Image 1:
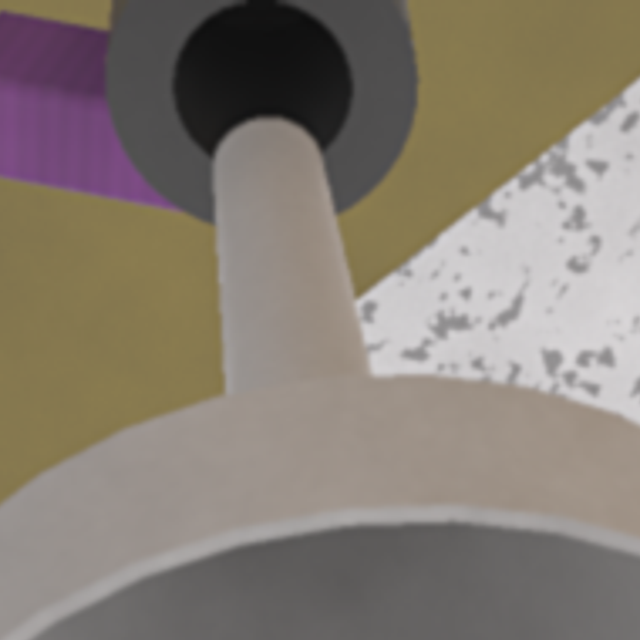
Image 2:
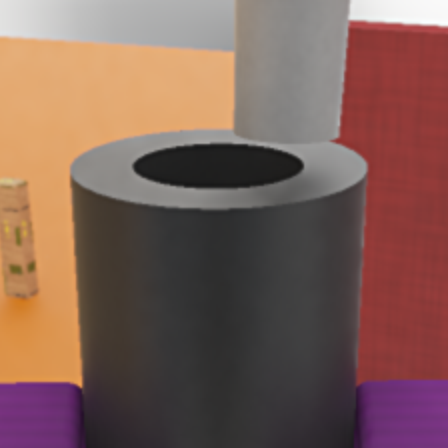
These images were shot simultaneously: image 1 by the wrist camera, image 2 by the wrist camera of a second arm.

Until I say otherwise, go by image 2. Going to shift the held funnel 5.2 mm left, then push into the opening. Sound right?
Not yet. Tilt the held funnel's tail end 3 degrees toward the camera, pivoting on its tip. Then make that move, and guide it straight in.
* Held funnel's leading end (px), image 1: (267, 170)
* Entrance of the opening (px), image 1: (262, 89)
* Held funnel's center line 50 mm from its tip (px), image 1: (328, 581)
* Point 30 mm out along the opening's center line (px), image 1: (271, 288)
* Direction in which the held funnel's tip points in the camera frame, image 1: [-0.11, -0.70, 0.71]
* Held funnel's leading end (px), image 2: (285, 133)
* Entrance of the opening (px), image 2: (218, 165)
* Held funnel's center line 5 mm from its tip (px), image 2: (289, 65)
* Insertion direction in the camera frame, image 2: [0.01, 0.87, 0.49]
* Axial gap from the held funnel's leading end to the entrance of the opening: 2.2 mm
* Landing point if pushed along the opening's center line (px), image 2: (285, 161)
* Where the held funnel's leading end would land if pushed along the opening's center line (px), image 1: (267, 157)
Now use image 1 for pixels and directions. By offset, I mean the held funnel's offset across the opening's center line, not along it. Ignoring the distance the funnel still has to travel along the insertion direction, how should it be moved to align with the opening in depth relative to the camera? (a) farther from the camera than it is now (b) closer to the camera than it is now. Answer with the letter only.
b
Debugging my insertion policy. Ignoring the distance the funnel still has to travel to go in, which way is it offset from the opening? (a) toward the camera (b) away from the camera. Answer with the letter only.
b
